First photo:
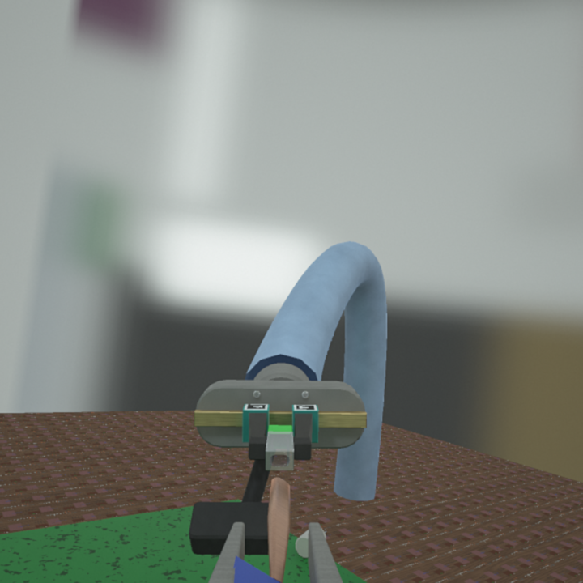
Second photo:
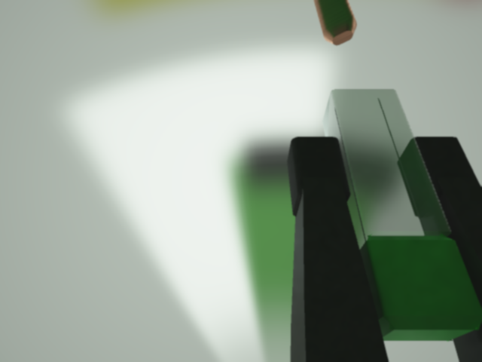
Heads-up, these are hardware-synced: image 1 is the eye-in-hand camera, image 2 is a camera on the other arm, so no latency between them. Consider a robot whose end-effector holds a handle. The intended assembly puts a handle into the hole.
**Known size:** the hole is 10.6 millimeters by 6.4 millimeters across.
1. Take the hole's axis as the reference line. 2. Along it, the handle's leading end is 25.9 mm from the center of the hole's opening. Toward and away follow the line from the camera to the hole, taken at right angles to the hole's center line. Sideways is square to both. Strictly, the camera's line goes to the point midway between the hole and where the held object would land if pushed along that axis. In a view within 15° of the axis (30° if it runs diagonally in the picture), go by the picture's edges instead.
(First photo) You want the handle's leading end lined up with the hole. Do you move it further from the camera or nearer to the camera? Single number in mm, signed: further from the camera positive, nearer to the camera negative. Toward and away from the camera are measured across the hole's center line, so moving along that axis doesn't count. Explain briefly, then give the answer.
The first photo: leading end at [280, 482], hole at [279, 460]
The second photo: leading end at [342, 38], hole at [357, 106]
Let g be the gap along the axis, d the offset away from the first photo's camera, and s the offset to the right in the first photo
s ≈ 0.7 mm
In the first photo it looks 9.6 mm out along the axis: 0.32 g + 0.95 d = 9.6
In the second photo it looks 19.1 mm out along the axis: 0.72 g + 0.63 d - 0.31 s = 19.1
Solving: g = 25.5 mm, d = 1.5 mm
Answer: -1.5

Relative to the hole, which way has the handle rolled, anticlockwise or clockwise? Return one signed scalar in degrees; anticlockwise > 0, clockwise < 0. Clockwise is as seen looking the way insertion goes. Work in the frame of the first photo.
-30

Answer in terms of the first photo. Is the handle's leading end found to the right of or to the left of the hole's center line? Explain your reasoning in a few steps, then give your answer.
Leading end at [280, 482], hole at [279, 460]
Gap along the axis ≈ 25.9 mm
Pushed straight in, it lands at [281, 463]
Its miss has a component of 1.4 px to the right
Scale that way ≈ 1.9 px/mm
Offset = 1.4 / 1.9 = 0.7 mm
Answer: Right

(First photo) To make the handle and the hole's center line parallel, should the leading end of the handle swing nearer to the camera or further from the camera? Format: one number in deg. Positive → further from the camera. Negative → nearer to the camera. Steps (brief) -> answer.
If it were straight, the handle would be seen about 21° from end-on
It's seen about 20° from end-on
Its back end leans 21 - 20 = 1° nearer to the camera, so its leading end points further from the camera
Answer: -1

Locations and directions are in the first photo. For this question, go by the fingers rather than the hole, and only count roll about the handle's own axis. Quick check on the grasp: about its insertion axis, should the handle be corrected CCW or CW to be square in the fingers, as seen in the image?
CCW

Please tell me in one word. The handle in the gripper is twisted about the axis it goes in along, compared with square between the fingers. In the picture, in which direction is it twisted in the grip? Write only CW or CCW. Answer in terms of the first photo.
CW

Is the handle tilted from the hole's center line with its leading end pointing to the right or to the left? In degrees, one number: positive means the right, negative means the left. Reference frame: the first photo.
1
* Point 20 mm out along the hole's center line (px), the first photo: [279, 474]
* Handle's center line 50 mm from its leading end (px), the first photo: [278, 532]
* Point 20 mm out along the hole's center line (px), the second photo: [342, 55]
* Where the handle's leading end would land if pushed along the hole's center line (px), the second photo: [361, 102]
